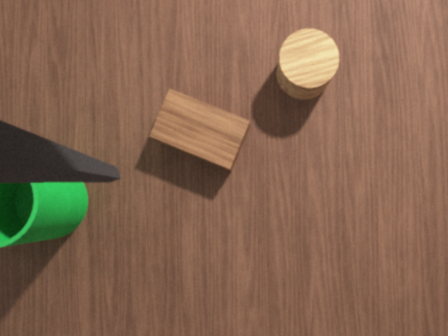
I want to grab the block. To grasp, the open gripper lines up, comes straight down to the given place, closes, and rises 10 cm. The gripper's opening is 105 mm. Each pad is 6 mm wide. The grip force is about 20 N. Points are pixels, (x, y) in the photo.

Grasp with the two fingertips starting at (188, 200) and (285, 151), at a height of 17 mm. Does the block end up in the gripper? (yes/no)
no
